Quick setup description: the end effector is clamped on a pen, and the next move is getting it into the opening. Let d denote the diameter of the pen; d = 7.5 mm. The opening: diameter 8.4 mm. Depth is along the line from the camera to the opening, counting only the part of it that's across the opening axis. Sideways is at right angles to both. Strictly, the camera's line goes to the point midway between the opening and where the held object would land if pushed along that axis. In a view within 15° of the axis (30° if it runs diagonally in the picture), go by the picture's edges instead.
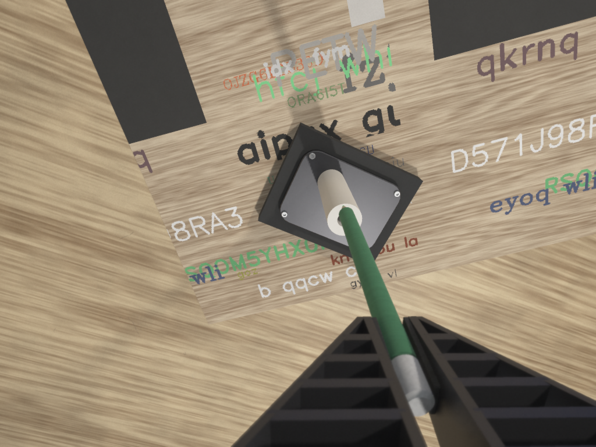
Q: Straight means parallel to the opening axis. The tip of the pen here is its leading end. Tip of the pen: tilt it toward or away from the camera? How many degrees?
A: Toward, 2°
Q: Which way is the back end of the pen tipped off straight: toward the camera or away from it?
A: The back end is tipped toward the camera.
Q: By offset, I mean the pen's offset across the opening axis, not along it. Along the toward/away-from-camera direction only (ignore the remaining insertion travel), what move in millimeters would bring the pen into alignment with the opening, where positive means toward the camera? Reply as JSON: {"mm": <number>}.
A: {"mm": -12}
